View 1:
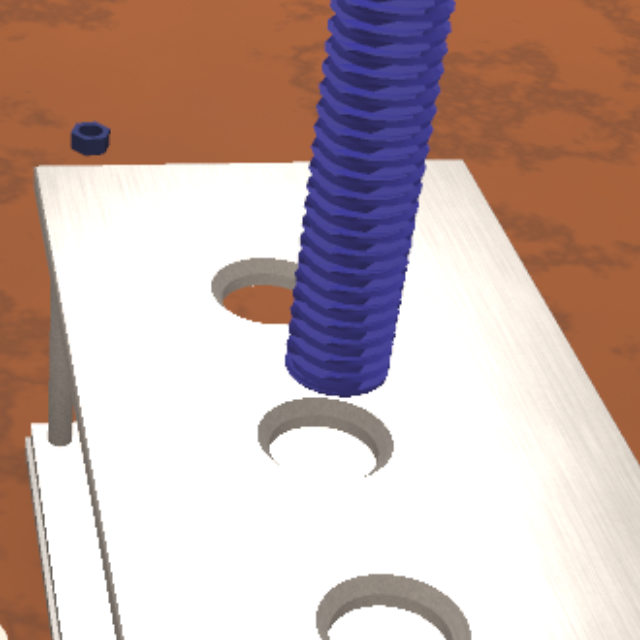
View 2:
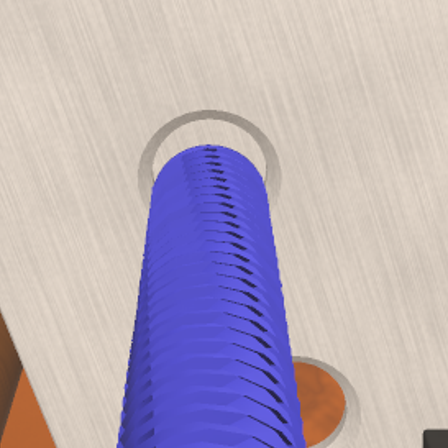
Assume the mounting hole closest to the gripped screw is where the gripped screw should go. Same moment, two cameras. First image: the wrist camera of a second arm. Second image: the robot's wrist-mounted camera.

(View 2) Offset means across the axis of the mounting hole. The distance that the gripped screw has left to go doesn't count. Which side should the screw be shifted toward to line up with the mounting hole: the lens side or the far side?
the far side

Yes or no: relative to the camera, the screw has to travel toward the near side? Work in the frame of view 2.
No
